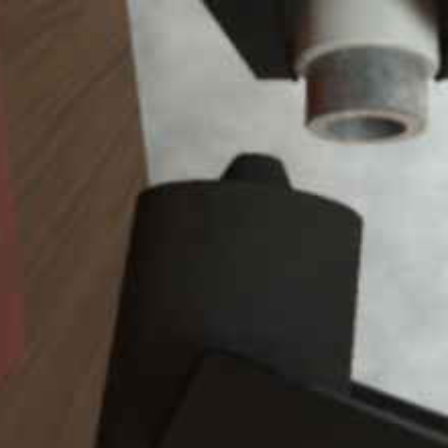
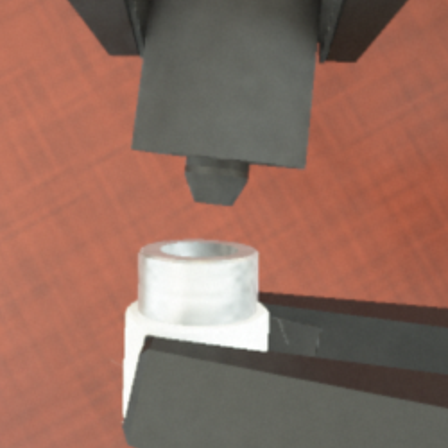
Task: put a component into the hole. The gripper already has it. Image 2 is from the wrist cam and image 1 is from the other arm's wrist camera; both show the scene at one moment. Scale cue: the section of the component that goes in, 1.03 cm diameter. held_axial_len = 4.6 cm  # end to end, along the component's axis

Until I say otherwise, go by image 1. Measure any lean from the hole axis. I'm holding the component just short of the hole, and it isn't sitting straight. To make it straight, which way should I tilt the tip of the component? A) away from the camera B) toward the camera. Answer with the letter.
B
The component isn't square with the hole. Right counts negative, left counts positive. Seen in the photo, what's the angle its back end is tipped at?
4°
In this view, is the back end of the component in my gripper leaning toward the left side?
Yes
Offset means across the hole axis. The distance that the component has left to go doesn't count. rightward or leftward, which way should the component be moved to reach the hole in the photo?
rightward
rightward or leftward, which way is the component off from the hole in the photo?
leftward
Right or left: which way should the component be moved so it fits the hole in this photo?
right
